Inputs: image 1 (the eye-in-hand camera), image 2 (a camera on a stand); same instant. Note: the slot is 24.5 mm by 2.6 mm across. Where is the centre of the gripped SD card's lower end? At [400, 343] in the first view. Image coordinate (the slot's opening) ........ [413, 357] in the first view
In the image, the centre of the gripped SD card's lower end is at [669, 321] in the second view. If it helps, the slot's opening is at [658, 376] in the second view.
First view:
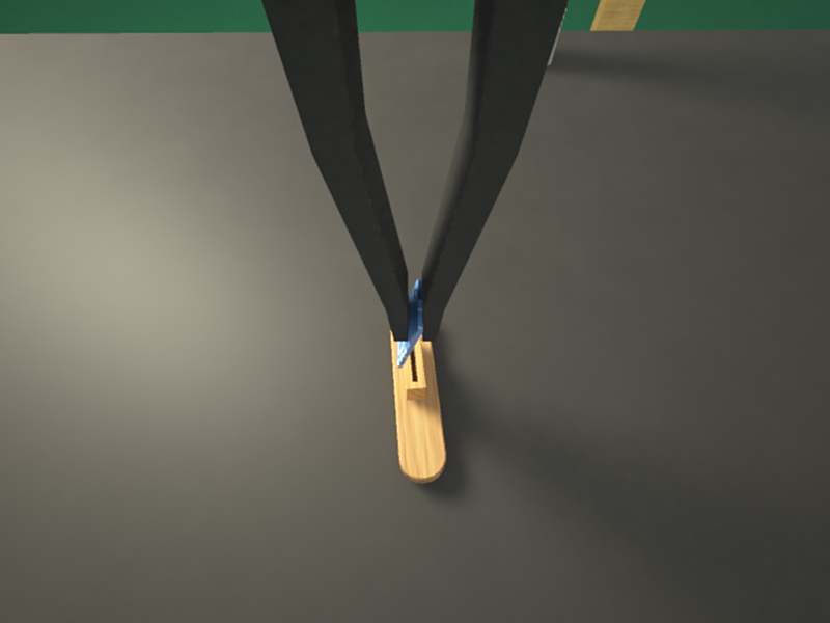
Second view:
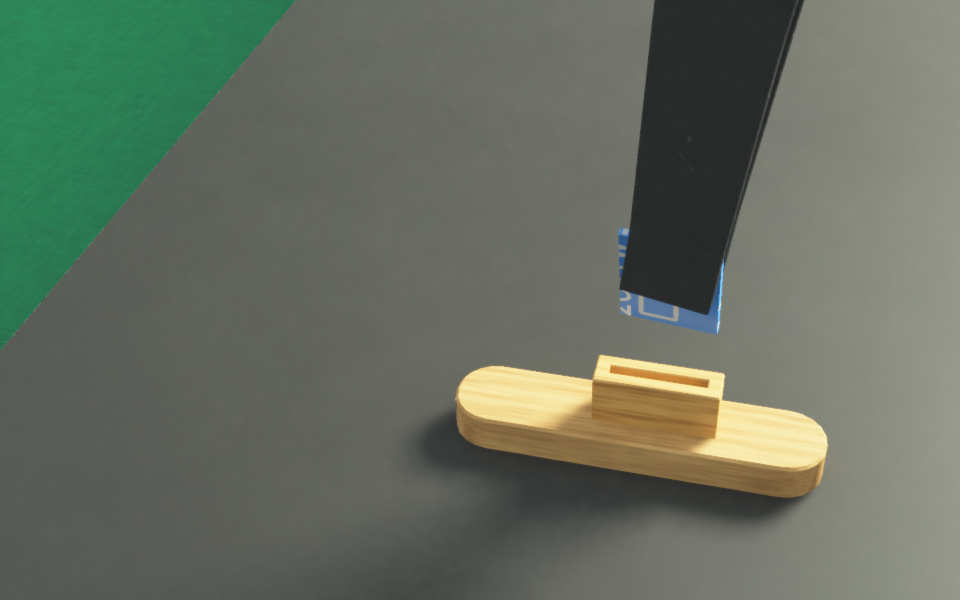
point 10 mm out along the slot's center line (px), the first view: [413, 348]
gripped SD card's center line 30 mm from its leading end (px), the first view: [418, 307]
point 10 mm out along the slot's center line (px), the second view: [660, 345]
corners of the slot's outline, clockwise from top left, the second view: [610, 365], [708, 380], [707, 387], [608, 372]
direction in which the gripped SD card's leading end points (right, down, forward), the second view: [0.10, 0.58, 0.81]
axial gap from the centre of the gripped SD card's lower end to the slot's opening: 1.3 cm
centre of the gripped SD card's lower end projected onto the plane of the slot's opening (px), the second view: [666, 360]
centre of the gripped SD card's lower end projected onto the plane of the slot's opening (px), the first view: [400, 356]

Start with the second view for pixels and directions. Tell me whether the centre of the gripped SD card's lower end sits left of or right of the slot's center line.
right

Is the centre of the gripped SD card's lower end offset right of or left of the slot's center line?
right

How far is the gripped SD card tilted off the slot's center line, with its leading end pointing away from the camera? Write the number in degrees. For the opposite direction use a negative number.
15.1

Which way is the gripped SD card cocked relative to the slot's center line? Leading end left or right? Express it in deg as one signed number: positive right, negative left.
1.9

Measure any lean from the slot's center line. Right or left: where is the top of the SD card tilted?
left

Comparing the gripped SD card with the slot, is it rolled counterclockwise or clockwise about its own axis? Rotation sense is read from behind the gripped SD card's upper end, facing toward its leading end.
clockwise

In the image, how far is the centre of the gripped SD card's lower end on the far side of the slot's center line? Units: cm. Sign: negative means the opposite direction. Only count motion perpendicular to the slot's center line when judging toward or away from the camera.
0.6

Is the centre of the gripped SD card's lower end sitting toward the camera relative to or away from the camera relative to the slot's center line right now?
away
